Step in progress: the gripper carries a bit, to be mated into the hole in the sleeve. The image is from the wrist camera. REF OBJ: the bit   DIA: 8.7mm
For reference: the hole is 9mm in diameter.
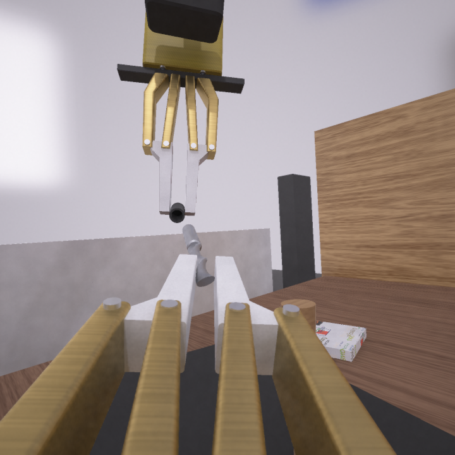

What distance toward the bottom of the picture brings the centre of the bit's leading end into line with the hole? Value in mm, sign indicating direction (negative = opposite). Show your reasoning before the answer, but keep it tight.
Leading end at [188, 229], hole at [177, 215]
Gap along the axis ≈ 29.3 mm
Pushed straight in, it lands at [188, 220]
Its miss has a component of 5.3 px toward the bottom of the picture
Scale that way ≈ 1.24 px/mm
Offset = 5.3 / 1.24 = 4.3 mm
Final answer: -4.3
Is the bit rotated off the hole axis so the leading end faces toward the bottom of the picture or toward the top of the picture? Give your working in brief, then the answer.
Leading end at [188, 229]
50 mm back along its center line: [197, 256]
If it were straight, that would be at [189, 253]
The difference has a component of 3.6 px toward the bottom of the picture
At about 1.79 px/mm, that's 3.6 / 1.79 = 2.0 mm
Its rear end leans asin(2.0 / 50) = 2° that way, so its leading end points toward the top of the picture
Final answer: Up
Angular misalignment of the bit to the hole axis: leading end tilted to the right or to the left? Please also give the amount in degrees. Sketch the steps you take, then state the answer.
Leading end at [188, 229]
50 mm back along its center line: [197, 256]
If it were straight, that would be at [189, 253]
The difference has a component of 8.2 px to the right
At about 1.9 px/mm, that's 8.2 / 1.9 = 4.3 mm
Its rear end leans asin(4.3 / 50) = 5° that way, so its leading end points to the left
Final answer: 5° left
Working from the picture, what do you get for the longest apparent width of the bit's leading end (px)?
10
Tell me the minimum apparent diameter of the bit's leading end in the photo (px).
9
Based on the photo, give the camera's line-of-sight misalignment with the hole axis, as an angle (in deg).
12
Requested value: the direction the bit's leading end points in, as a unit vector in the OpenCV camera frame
[-0.22, -0.28, 0.93]
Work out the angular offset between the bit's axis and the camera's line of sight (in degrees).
18
